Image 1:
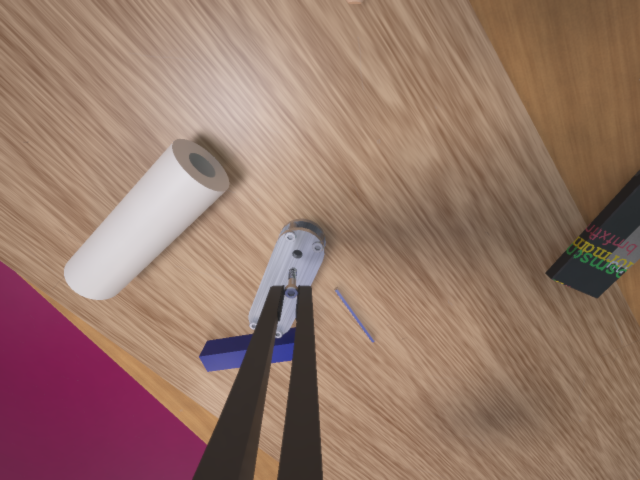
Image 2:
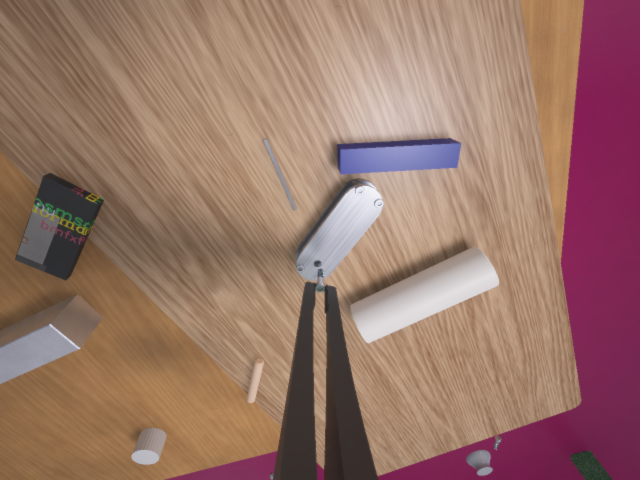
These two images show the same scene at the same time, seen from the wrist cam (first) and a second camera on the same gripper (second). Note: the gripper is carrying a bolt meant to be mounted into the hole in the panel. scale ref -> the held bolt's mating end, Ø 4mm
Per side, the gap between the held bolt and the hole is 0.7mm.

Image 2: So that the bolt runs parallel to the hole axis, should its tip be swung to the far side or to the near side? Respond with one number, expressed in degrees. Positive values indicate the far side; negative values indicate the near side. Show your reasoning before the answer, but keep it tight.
If it were straight, the bolt would be seen about 34° from end-on
It's seen about 33° from end-on
Its back end leans 34 - 33 = 1° to the near side, so its tip points to the far side
Answer: -1

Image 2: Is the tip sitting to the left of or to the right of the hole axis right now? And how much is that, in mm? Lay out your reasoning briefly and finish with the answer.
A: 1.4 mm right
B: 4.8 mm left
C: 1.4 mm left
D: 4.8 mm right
Tip at (320, 271), hole at (317, 263)
Gap along the axis ≈ 11.9 mm
Pushed straight in, it lands at (319, 260)
Its miss has a component of 2.1 px right
Scale that way ≈ 1.52 px/mm
Offset = 2.1 / 1.52 = 1.4 mm
Answer: A

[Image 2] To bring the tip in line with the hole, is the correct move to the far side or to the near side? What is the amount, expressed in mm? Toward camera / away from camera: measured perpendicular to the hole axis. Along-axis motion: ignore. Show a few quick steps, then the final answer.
Image 2: tip at (320, 271), hole at (317, 263)
Image 1: tip at (293, 270), hole at (297, 254)
Let g be the gap along the axis, d the offset away from image 2's camera, and s the offset to the right in image 2
s ≈ 1.4 mm
In image 2 it looks 4.8 mm out along the axis: 0.55 g + 0.84 d = 4.8
In image 1 it looks 8.2 mm out along the axis: 0.51 g - 0.71 d + 0.48 s = 8.2
Solving: g = 11.9 mm, d = -2.1 mm
Answer: far side, 2.1 mm

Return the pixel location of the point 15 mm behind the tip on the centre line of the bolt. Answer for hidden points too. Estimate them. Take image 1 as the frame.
(291, 288)

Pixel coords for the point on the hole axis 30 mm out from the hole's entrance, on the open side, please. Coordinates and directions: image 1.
(288, 288)

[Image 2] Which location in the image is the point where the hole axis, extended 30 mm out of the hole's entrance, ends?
(321, 291)

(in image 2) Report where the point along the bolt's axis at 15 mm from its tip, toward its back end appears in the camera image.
(320, 285)

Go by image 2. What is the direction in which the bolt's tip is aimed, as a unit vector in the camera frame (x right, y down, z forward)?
[0.02, -0.46, 0.89]

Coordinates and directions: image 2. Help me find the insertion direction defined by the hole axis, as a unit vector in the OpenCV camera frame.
[-0.08, -0.48, 0.88]

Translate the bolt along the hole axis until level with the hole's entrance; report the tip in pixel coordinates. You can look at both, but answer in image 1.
(296, 258)
